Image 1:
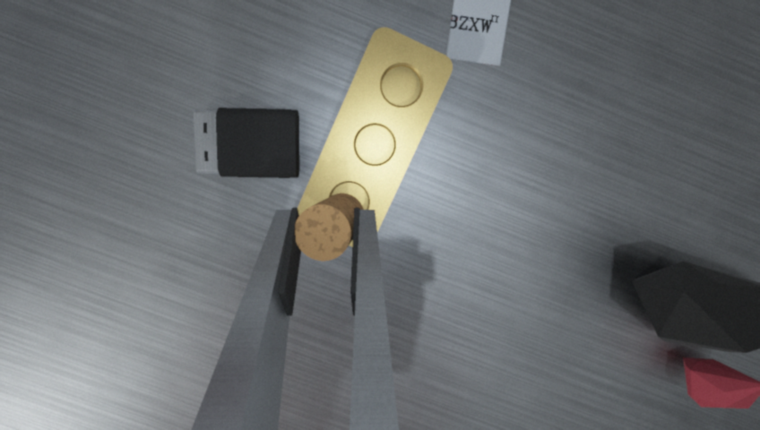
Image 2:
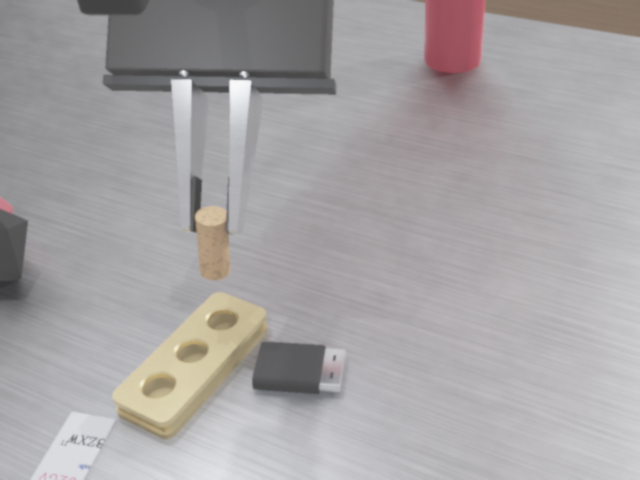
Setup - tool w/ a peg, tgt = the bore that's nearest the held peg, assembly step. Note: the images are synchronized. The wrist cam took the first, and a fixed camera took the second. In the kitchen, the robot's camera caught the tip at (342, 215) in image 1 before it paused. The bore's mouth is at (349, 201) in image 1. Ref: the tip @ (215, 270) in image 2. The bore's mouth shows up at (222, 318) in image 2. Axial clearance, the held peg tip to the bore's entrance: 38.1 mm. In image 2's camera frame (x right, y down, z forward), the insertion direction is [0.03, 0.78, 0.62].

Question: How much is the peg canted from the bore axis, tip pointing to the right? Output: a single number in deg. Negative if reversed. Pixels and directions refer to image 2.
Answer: -4.0

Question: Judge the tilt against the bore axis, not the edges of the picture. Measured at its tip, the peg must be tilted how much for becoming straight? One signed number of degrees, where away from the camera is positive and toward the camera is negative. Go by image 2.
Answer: -1.7°

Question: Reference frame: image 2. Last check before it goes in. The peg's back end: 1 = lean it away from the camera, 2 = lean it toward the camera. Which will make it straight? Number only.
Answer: 1

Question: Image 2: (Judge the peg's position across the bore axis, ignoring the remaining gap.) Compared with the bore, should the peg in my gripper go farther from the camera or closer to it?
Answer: It should go closer to the camera.

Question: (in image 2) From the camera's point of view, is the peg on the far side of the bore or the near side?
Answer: The far side

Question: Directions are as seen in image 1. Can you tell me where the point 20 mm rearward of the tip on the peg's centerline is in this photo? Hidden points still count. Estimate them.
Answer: (333, 222)

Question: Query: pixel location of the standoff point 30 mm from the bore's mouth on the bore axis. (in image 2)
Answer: (216, 282)

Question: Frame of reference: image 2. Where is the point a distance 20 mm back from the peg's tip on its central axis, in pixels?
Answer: (213, 244)

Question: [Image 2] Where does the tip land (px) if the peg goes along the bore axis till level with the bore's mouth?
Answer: (222, 317)

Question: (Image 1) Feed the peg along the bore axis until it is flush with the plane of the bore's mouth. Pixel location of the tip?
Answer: (348, 203)
